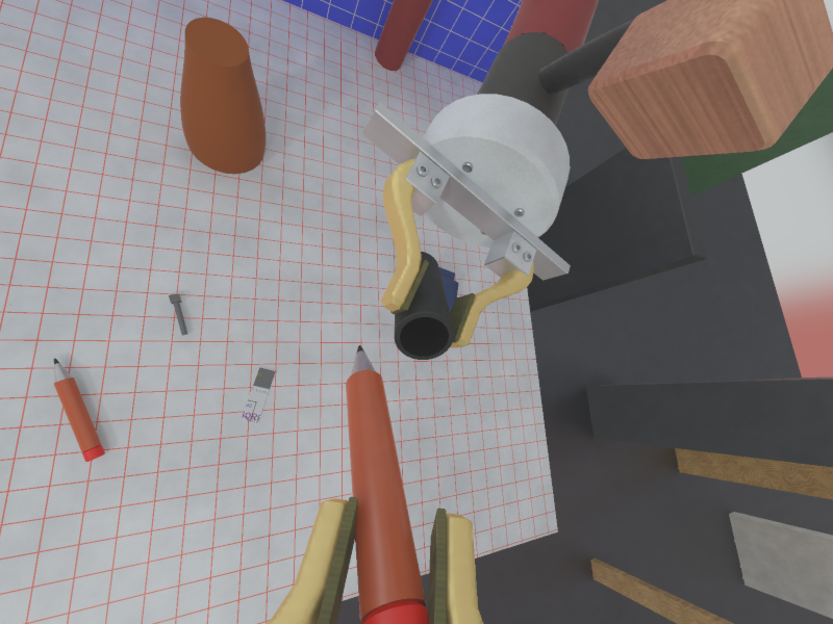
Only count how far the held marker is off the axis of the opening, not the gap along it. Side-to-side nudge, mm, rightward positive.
26.2 mm
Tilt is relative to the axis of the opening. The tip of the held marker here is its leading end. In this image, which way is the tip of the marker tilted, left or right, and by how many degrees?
Left, 10 degrees
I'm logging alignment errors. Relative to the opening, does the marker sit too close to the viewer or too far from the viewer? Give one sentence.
It sits too far from the viewer.
